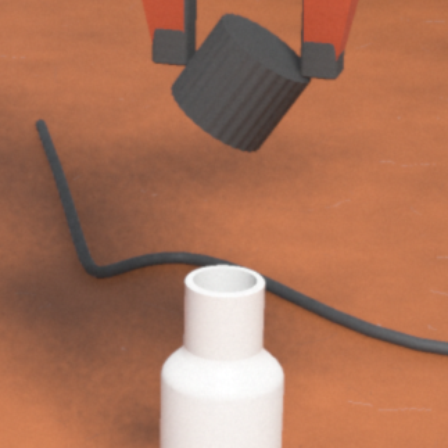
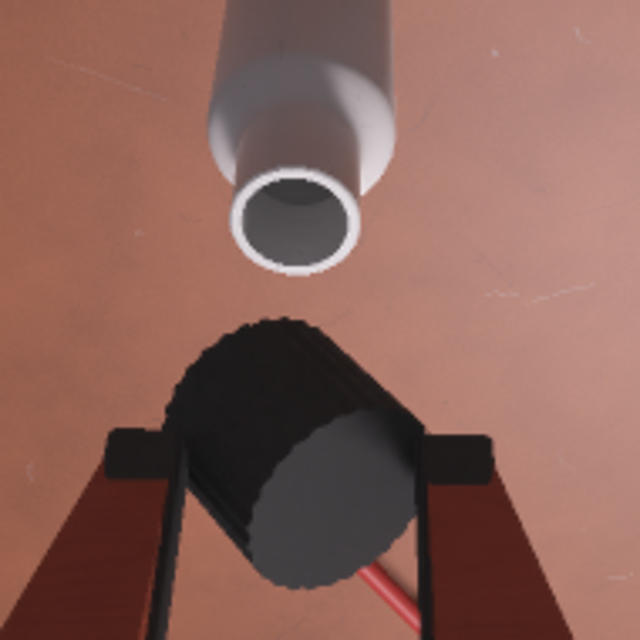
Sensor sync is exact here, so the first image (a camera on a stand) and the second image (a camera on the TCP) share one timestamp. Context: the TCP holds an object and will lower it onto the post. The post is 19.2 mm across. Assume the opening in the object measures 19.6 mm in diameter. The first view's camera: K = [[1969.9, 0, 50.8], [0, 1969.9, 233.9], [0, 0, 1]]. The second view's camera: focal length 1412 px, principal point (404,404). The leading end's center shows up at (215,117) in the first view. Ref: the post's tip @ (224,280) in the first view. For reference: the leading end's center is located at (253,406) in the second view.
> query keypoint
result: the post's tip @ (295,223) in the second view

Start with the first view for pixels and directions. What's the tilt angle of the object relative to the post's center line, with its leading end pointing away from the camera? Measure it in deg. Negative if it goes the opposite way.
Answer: 5
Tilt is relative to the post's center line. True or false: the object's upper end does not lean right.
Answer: false
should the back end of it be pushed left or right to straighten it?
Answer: left
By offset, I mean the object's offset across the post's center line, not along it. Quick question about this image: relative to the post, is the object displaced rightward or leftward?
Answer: It's displaced leftward.
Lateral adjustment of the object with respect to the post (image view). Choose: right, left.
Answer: Right
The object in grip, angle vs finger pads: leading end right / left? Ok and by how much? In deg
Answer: Left, 33°
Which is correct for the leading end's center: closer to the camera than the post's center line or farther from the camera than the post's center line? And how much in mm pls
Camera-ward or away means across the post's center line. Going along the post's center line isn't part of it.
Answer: Farther, 1.5 mm
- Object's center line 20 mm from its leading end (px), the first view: (264,51)
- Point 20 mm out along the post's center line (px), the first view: (226,202)
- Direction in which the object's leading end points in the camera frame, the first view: [-0.53, 0.74, 0.42]
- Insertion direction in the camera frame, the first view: [0.01, 0.93, 0.36]
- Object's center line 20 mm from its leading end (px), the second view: (339,496)
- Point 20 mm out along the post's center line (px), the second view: (289,308)
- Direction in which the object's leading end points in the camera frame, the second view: [-0.57, -0.52, 0.64]
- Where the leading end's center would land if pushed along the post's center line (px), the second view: (271,219)
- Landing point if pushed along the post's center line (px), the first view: (211,277)
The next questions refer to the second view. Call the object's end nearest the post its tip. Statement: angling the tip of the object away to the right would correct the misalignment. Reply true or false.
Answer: true
